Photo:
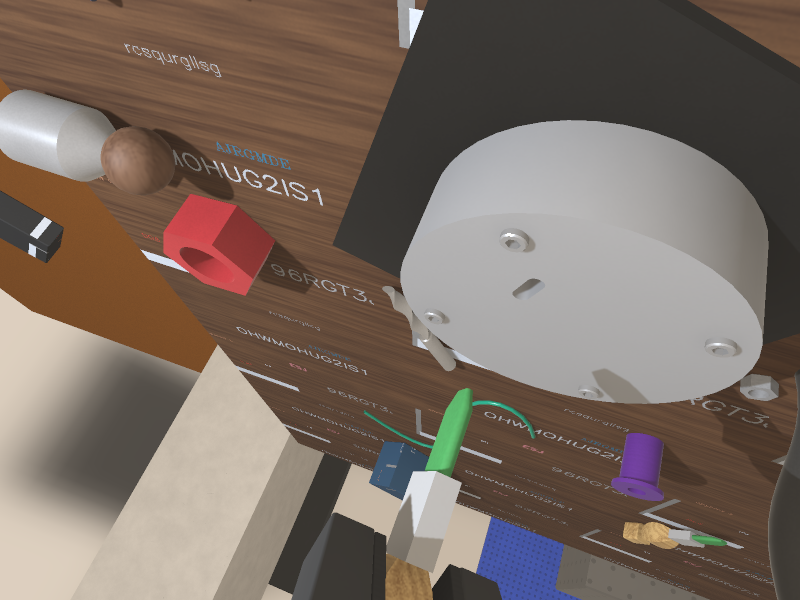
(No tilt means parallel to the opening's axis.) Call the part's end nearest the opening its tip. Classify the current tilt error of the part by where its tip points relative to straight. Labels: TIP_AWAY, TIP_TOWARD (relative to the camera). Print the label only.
TIP_TOWARD

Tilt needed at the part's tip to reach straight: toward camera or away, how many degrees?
Away, 3°

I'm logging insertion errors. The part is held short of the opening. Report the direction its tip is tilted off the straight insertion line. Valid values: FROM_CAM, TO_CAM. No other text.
TO_CAM

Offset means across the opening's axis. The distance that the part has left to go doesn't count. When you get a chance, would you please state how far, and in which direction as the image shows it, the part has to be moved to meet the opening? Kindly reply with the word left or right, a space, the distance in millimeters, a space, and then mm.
right 6.8 mm
